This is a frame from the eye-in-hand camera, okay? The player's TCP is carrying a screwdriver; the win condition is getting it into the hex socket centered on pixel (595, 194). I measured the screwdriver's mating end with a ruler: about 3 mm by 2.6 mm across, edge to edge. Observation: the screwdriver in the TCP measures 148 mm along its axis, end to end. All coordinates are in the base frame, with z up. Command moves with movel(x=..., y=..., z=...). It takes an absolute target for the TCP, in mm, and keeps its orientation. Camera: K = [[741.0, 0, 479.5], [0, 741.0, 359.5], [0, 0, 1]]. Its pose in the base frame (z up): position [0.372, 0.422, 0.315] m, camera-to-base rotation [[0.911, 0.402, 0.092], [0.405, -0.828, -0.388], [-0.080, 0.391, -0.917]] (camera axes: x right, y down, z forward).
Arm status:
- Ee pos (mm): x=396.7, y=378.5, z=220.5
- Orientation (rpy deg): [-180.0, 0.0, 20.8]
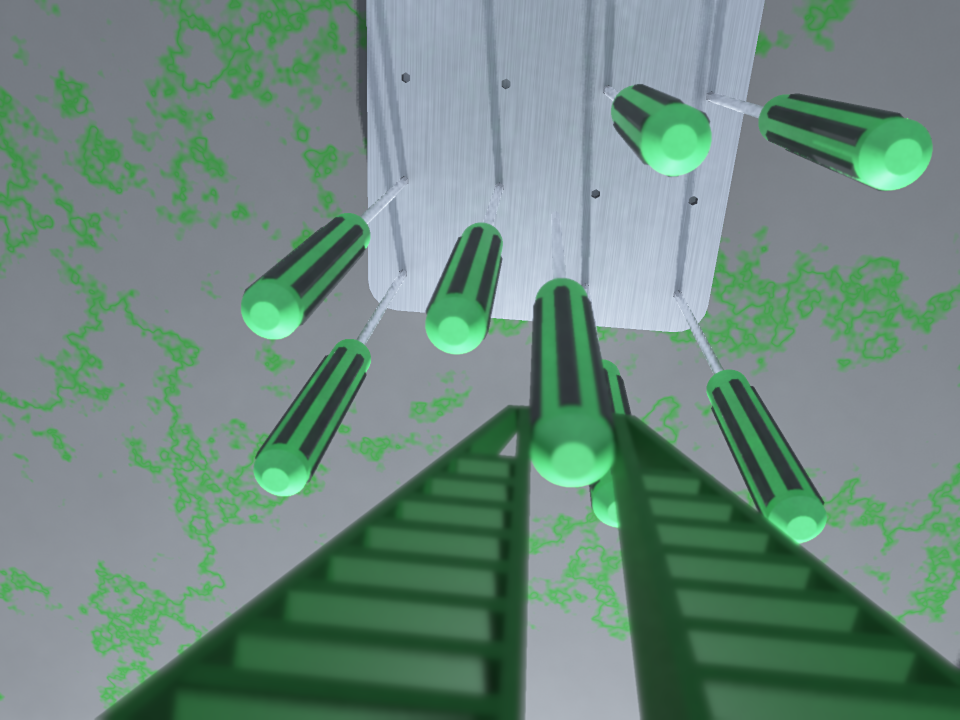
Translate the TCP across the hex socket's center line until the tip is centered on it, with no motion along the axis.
movel(x=410.0, y=384.7, z=220.5)
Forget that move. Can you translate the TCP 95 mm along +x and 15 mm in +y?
movel(x=491.7, y=393.5, z=220.5)
